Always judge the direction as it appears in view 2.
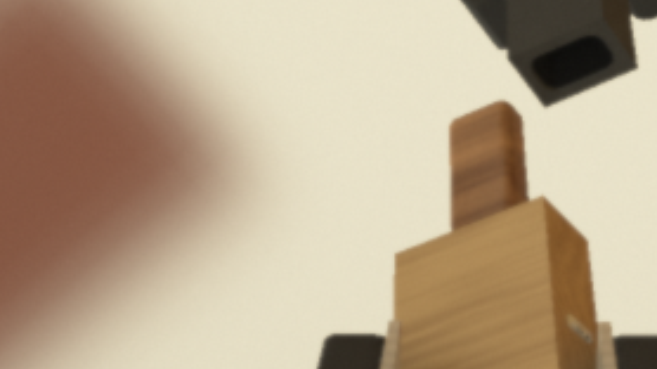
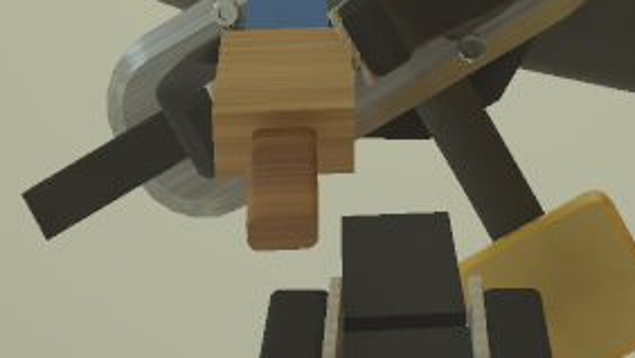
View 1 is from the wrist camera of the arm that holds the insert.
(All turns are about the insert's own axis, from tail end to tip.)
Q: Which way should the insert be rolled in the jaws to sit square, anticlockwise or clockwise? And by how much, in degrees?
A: 31 degrees anticlockwise

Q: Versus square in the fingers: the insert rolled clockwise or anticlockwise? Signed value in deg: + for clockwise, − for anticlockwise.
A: 31

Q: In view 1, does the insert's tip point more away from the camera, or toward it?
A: away
